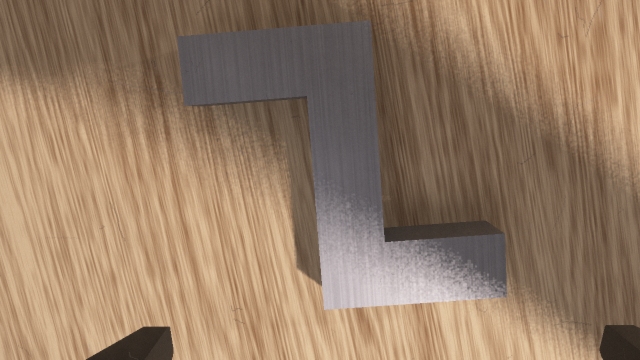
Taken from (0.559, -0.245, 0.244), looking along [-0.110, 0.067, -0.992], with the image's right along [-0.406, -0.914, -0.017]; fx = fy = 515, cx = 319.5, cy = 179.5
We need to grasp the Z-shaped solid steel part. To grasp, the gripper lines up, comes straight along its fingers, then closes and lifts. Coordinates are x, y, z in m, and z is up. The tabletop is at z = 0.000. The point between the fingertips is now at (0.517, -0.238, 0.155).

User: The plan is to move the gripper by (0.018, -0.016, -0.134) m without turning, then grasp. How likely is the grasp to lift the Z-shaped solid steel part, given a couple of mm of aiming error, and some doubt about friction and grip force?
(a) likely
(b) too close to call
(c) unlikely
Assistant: b

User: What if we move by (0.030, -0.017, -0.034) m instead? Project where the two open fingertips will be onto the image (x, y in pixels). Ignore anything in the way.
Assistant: (222, 143) and (551, 140)

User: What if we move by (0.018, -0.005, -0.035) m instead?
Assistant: (201, 205) and (520, 202)
